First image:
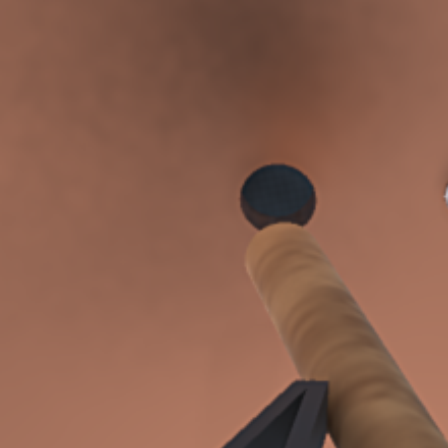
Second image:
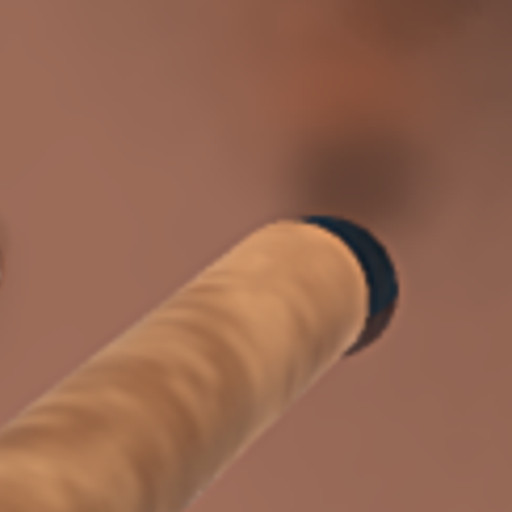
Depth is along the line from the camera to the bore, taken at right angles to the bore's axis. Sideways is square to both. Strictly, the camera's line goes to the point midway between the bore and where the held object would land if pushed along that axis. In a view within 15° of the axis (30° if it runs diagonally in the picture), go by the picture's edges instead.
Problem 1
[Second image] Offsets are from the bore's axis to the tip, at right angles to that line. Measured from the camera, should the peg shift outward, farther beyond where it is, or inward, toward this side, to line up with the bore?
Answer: Outward
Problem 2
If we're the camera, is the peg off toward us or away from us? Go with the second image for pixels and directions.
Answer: toward us
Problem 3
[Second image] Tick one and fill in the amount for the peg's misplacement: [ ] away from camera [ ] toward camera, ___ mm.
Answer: Toward camera, 2.8 mm
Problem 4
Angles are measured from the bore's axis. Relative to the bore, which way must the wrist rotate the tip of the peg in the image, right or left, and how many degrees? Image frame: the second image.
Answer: Left, 9 degrees
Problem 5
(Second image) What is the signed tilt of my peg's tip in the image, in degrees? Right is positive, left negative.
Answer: 9°
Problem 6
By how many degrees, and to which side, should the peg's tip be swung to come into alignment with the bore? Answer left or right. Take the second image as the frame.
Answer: 9 degrees, left
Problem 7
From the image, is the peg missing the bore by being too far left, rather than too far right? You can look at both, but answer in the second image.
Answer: Yes
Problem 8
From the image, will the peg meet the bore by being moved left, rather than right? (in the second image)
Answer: No
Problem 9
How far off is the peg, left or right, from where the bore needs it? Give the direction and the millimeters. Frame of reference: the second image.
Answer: 1.3 mm left
